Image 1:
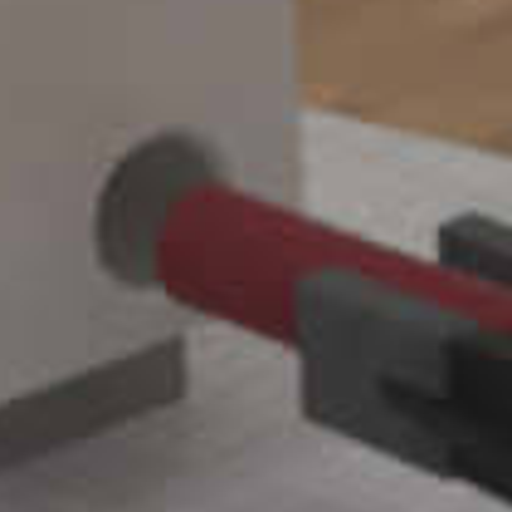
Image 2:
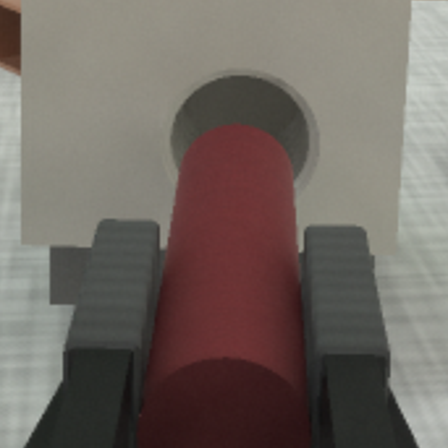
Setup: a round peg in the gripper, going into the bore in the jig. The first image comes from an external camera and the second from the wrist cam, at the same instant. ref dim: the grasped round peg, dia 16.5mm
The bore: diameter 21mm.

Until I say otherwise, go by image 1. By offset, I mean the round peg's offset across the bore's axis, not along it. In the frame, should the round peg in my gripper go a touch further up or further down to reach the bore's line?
up

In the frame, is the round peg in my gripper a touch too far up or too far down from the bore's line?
down

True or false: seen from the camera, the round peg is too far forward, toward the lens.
False

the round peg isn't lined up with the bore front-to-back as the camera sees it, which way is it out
back, away from the camera
